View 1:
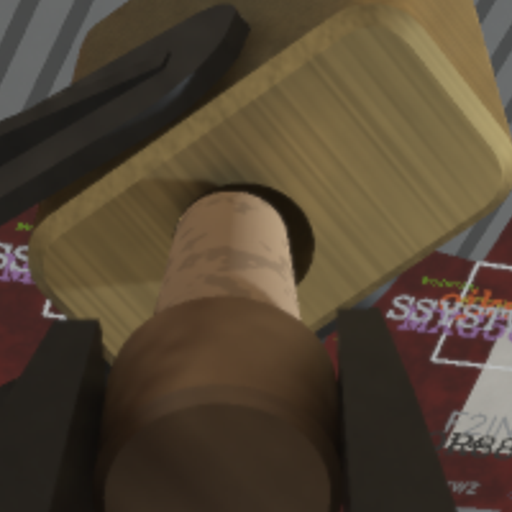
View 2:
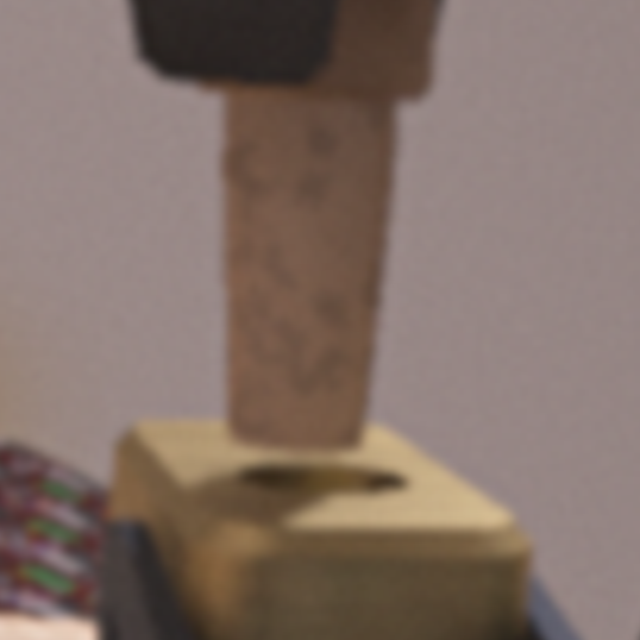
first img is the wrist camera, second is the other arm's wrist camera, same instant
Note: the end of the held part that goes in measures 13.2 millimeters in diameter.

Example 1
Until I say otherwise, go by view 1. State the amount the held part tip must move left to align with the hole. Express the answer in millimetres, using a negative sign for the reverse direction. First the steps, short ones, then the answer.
Tip at (231, 241), hole at (243, 246)
Gap along the axis ≈ 2.8 mm
Pushed straight in, it lands at (231, 228)
Its miss has a component of 12.9 px left
Scale that way ≈ 10.56 px/mm
Offset = 12.9 / 10.56 = 1.2 mm
So: -1.2

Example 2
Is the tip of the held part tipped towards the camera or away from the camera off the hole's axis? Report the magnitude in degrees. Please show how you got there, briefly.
If it were straight, the held part would be seen about 27° from end-on
It's seen about 27° from end-on
Its tail end leans 27 - 27 = 0°
So: 0 degrees

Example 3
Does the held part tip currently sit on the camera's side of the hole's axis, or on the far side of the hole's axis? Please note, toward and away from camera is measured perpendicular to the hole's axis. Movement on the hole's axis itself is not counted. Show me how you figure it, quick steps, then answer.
View 1: tip at (231, 241), hole at (243, 246)
View 2: tip at (295, 441), hole at (322, 477)
Let g be the gap along the axis, d the offset away from view 1's camera, and s the offset to the right in view 1
s ≈ -1.2 mm
In view 1 it looks -0.4 mm out along the axis: 0.46 g + 0.89 d + 0.01 s = -0.4
In view 2 it looks 2.6 mm out along the axis: 0.98 g - 0.08 d + 0.17 s = 2.6
Solving: g = 2.7 mm, d = -1.8 mm
So: camera's side
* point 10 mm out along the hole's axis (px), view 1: (242, 297)
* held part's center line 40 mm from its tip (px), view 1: (218, 489)
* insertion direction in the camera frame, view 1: [-0.12, -0.40, 0.91]
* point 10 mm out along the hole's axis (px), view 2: (330, 347)
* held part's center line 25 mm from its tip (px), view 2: (310, 111)
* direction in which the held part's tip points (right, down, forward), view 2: [-0.02, 0.99, 0.15]
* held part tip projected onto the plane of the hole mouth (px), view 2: (293, 476)

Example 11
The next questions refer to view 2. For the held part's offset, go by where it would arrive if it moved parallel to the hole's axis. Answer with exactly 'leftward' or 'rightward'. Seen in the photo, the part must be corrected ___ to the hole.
rightward

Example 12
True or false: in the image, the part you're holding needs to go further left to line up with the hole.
False
